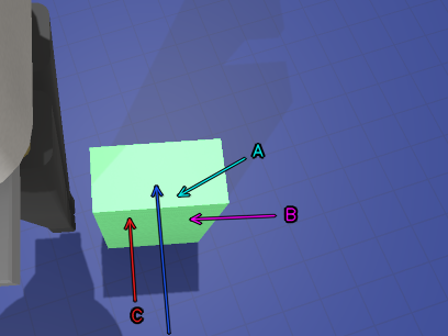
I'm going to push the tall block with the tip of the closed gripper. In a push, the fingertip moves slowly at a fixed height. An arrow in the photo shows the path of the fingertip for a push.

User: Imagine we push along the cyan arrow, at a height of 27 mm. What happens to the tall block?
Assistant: It slides along with almost no turn.
